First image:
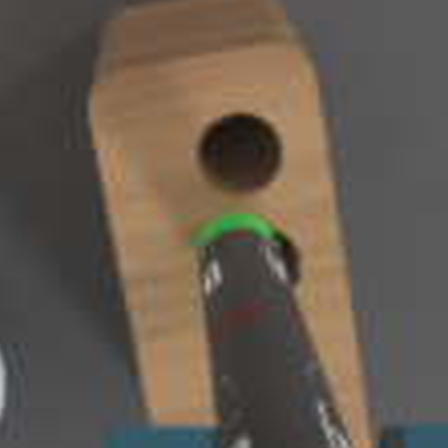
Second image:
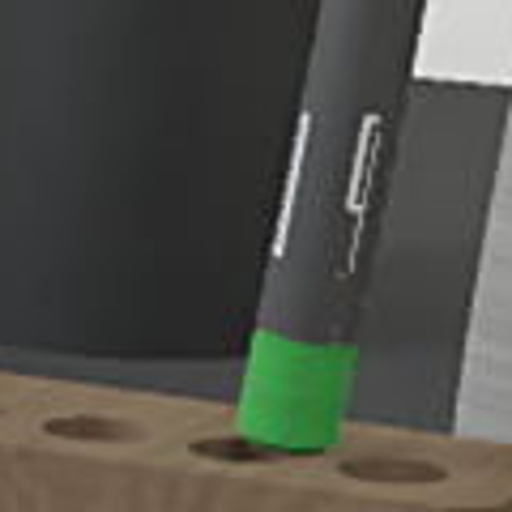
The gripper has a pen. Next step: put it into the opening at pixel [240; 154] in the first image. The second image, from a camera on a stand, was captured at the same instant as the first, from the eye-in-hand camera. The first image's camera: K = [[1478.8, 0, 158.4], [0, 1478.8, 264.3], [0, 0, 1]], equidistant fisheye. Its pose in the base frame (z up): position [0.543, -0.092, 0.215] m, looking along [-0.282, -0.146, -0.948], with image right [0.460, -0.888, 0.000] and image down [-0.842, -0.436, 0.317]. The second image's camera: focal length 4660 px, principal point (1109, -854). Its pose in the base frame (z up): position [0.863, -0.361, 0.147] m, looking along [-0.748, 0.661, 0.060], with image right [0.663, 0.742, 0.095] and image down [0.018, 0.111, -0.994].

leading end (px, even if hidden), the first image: (236, 249)
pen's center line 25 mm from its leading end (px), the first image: (247, 298)
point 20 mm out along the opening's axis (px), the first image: (250, 202)
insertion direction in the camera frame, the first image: [0.00, -0.32, 0.95]
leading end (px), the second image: (284, 443)
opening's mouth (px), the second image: (392, 471)
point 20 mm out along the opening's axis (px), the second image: (415, 246)
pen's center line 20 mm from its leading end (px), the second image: (329, 225)
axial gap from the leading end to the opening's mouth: 1 mm
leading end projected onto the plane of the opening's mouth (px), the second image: (284, 449)
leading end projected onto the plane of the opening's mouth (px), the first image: (235, 247)

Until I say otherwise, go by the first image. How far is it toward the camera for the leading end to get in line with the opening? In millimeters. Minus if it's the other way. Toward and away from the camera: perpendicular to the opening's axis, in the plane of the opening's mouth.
+11

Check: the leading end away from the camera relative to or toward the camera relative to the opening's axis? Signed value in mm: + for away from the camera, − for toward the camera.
+11

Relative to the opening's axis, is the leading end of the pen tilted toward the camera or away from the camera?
away

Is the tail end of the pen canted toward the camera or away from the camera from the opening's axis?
toward

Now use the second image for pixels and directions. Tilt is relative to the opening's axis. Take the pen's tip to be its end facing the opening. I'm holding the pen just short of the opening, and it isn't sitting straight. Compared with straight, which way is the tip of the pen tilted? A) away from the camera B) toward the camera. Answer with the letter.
A

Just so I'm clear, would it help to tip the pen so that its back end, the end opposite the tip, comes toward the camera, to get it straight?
No
